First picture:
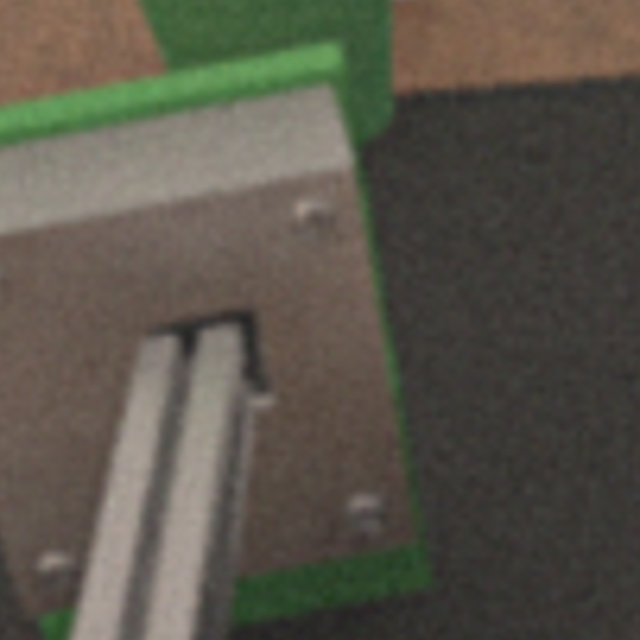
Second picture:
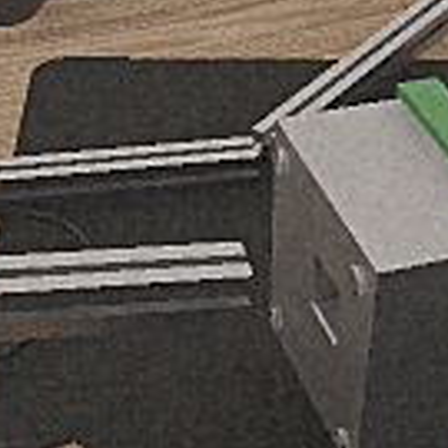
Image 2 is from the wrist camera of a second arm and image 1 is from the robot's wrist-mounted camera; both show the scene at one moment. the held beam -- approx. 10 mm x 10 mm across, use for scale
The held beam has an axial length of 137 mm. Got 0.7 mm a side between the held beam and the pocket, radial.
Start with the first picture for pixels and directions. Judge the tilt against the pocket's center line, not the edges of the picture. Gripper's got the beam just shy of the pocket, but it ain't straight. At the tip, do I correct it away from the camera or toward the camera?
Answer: Toward
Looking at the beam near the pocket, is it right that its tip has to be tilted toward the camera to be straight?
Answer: Yes
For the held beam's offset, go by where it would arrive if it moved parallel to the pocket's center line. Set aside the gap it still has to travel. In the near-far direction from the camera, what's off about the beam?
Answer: It's too near the camera.
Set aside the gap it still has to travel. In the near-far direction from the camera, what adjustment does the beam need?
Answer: Move it farther from the camera.
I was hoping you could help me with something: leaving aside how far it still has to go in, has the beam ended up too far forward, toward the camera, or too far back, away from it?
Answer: forward
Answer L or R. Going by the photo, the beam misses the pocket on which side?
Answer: L
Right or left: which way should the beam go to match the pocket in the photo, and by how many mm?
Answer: Right, 1.5 mm
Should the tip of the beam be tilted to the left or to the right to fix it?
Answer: The tip should be tilted to the left.
